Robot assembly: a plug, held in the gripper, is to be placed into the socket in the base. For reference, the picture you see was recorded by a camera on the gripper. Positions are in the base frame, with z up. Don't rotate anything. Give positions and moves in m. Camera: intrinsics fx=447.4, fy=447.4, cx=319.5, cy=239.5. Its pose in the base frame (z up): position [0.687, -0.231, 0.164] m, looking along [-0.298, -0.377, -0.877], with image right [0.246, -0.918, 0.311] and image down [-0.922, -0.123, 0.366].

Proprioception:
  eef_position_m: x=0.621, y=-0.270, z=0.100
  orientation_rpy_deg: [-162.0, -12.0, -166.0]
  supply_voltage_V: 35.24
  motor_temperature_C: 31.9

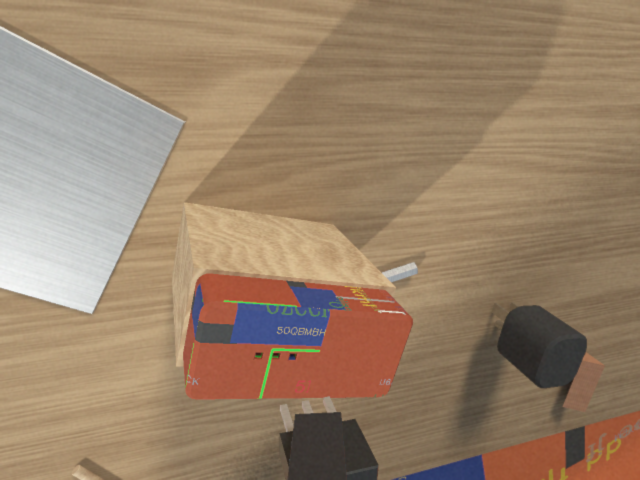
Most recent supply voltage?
35.24 V
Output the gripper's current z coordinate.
0.100
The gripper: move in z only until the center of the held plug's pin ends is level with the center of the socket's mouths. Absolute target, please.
x=0.621, y=-0.270, z=0.074
